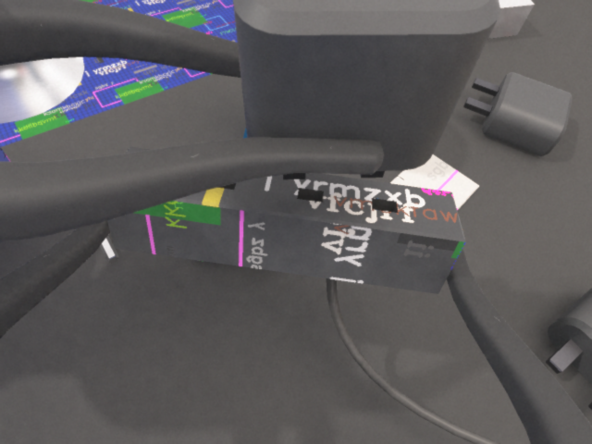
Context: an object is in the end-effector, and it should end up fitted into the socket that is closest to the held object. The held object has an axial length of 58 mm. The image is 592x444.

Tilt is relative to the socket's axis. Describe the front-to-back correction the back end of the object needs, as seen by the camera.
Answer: Leaning away from the camera
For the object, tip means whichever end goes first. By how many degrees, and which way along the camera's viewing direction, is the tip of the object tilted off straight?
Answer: 18° away from the camera
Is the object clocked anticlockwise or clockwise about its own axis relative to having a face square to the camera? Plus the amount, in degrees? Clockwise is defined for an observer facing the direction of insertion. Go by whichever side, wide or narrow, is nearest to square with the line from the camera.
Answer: 13 degrees anticlockwise
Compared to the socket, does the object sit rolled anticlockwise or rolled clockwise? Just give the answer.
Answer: Anticlockwise
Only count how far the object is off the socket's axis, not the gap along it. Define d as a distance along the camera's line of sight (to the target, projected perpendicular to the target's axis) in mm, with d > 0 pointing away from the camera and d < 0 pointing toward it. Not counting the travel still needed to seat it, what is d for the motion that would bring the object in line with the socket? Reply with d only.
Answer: -0.8
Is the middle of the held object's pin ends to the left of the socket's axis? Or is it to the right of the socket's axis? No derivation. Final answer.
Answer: Left
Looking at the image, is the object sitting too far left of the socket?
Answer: Yes
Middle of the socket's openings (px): (347, 200)
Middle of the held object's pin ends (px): (332, 173)
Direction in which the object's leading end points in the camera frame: [-0.03, 0.49, 0.87]
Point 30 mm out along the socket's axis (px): (369, 107)
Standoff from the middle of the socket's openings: 7.5 mm
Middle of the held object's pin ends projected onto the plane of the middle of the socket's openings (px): (328, 194)
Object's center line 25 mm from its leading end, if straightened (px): (348, 92)
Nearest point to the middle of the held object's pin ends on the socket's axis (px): (352, 179)
